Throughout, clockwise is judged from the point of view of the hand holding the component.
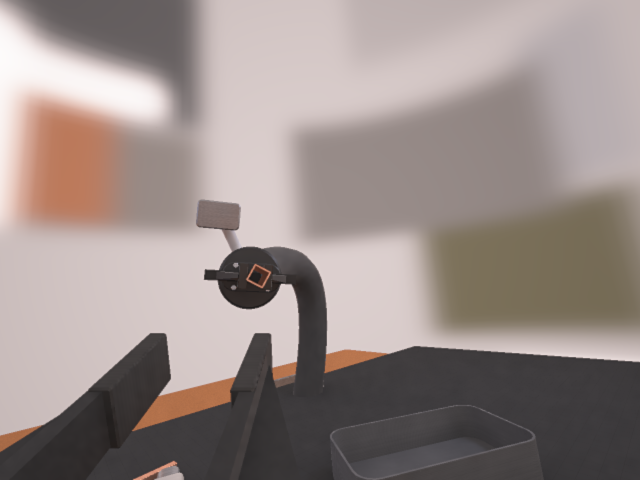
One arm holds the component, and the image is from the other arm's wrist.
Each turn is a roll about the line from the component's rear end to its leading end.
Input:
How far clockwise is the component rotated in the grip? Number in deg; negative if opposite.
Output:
-24
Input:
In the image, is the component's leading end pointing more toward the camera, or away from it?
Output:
Toward
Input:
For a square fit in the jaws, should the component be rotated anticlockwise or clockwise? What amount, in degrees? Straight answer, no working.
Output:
Clockwise, 24 degrees
